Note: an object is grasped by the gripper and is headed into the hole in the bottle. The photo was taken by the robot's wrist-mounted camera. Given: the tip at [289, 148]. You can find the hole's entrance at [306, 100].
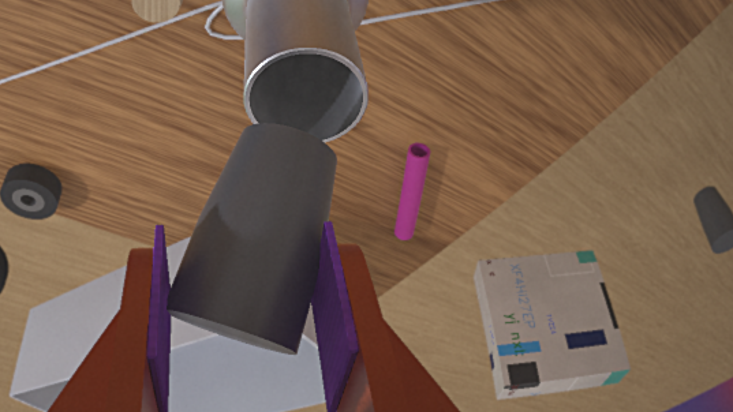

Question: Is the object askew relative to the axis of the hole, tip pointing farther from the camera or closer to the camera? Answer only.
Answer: closer
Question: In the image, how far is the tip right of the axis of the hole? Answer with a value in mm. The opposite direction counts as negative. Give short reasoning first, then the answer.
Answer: Tip at [289, 148], hole at [306, 100]
Gap along the axis ≈ 15.7 mm
Pushed straight in, it lands at [286, 102]
Its miss has a component of 19.7 px left
Scale that way ≈ 4.31 px/mm
Offset = 19.7 / 4.31 = 4.6 mm
Final answer: -4.6
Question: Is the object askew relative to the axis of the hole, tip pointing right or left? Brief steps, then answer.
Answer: Tip at [289, 148]
30 mm back along its center line: [246, 281]
If it were straight, that would be at [293, 265]
The difference has a component of 50.9 px left
At about 5.28 px/mm, that's 50.9 / 5.28 = 9.6 mm
Its tail end leans asin(9.6 / 30) = 19° that way, so its tip points right
Final answer: right
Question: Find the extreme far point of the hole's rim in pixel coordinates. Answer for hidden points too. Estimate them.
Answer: [308, 142]
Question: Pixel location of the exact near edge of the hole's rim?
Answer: [303, 53]
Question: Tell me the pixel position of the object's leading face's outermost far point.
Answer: [296, 170]
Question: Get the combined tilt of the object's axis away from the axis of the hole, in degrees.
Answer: 28°
